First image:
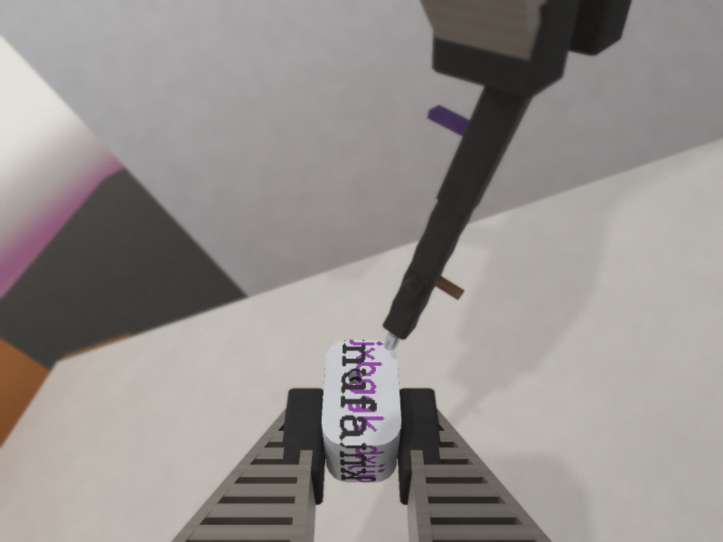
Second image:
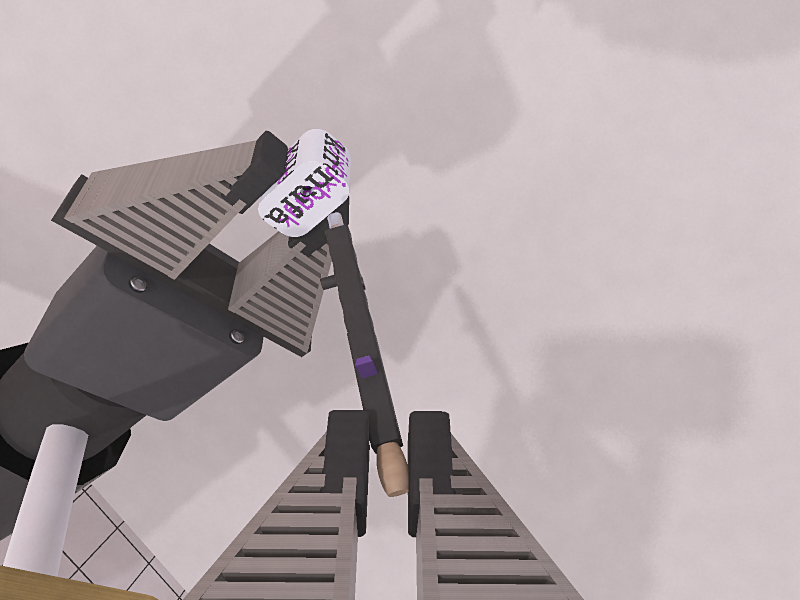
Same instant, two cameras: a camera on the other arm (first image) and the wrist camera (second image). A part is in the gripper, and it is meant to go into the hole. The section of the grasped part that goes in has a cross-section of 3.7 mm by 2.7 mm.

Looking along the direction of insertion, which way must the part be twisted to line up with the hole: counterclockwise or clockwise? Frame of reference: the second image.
counterclockwise

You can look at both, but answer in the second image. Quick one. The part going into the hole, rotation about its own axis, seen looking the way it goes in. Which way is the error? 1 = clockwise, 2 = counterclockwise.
1

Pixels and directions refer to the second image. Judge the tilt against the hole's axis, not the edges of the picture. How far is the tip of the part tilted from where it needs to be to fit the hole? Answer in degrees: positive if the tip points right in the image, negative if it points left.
-13°

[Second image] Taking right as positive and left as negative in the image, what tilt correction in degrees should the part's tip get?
13°

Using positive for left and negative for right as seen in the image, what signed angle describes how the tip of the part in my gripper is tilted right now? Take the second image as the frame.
13°

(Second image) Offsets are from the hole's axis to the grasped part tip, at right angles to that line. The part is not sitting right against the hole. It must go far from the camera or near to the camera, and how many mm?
Near to the camera, by 2 mm.

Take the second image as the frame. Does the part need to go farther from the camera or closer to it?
Closer to the camera, by 2 mm.

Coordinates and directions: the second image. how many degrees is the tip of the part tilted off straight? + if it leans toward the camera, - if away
+8°

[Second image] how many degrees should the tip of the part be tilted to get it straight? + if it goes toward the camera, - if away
-8°

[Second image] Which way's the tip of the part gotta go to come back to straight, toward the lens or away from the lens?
Away

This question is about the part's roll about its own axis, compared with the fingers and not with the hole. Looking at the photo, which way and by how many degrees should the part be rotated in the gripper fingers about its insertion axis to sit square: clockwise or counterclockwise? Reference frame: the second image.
clockwise, 10°

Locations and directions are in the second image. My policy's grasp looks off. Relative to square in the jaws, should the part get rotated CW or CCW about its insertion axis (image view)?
CW

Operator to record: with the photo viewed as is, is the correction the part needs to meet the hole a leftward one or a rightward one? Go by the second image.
Leftward

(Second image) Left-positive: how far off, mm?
-8 mm

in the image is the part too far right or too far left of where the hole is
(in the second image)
too far right
